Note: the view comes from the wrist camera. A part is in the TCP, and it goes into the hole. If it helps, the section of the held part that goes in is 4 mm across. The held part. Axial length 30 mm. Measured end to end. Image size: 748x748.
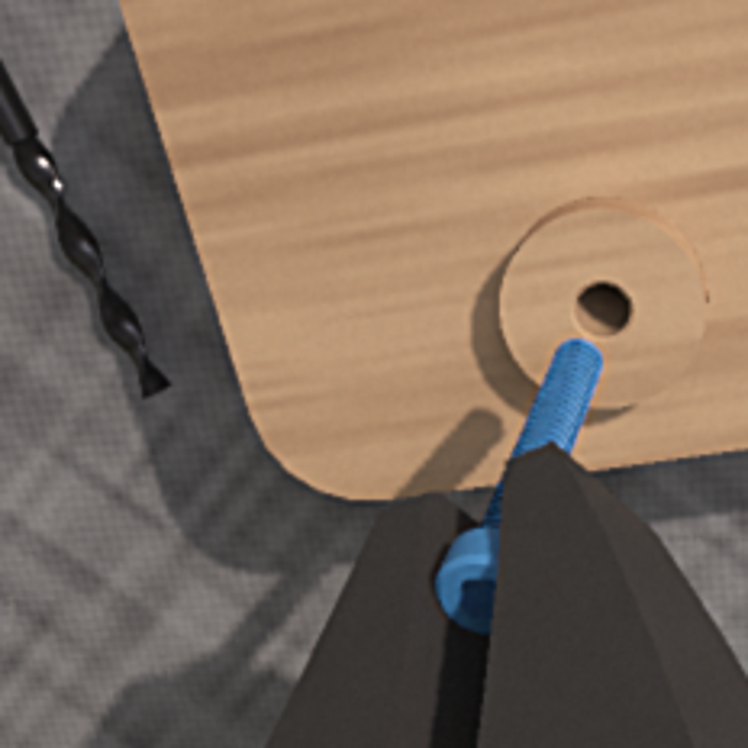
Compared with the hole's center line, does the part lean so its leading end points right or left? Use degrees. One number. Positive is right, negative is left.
3
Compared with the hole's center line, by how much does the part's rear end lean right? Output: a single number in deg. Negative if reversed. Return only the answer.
-3
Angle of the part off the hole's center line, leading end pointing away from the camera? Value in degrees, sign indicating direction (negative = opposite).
-10
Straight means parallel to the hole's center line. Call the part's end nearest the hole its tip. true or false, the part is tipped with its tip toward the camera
true
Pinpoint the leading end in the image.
(579, 359)
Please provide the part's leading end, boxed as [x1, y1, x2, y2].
[555, 337, 603, 381]
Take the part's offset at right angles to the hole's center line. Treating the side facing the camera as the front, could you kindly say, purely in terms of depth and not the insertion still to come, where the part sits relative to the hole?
Behind it
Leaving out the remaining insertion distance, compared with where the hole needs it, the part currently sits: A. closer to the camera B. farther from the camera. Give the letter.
B
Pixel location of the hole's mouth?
(602, 311)
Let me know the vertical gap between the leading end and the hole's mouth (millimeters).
8 mm
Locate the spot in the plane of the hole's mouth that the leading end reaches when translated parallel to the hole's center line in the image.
(588, 326)
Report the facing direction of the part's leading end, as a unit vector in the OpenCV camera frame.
[0.17, -0.57, 0.81]
